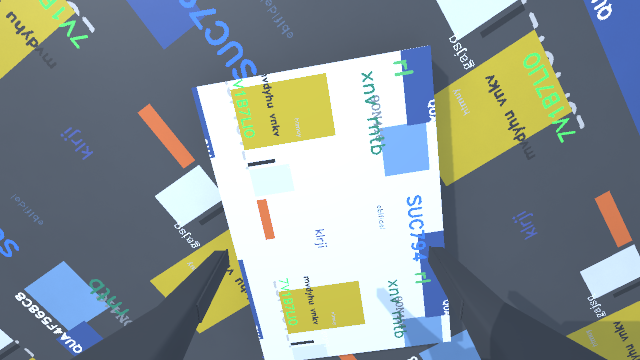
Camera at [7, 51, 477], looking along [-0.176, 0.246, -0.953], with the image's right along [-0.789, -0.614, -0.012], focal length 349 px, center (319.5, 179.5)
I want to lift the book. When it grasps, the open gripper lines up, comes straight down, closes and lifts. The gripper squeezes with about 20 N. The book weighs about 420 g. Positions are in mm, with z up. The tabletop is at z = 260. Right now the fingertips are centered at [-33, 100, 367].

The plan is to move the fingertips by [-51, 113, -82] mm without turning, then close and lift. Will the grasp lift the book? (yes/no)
no
